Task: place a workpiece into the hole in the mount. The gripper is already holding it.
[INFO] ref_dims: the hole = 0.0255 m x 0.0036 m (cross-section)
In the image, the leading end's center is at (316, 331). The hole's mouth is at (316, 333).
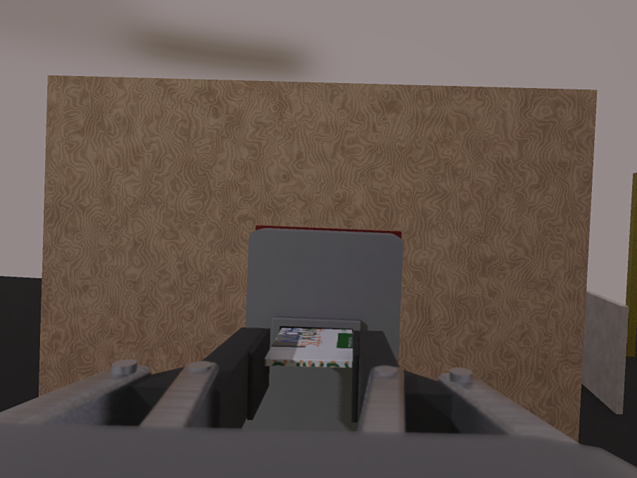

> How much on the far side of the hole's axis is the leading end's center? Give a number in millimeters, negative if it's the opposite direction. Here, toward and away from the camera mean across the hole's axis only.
-1.4
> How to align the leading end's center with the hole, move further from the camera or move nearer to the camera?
Further
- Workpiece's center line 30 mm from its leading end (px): (309, 361)
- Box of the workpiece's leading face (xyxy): [281, 327, 352, 335]
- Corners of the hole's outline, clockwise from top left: (279, 326), (353, 329), (352, 339), (279, 336)
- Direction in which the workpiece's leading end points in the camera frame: [-0.02, -0.02, 1.00]
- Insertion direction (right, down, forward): [-0.01, -0.02, 1.00]
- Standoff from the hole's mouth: 3.3 mm
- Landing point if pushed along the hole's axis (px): (317, 329)
